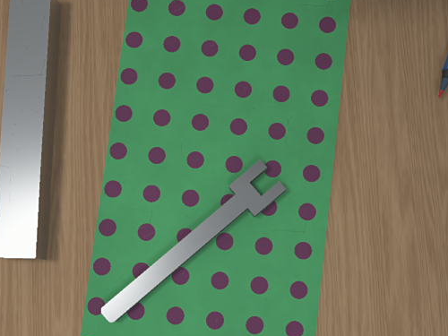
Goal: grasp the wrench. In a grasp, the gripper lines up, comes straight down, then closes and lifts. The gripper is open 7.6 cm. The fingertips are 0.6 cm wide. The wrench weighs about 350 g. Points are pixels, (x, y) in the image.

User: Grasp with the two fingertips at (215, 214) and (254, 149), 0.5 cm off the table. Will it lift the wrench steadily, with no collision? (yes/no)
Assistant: no
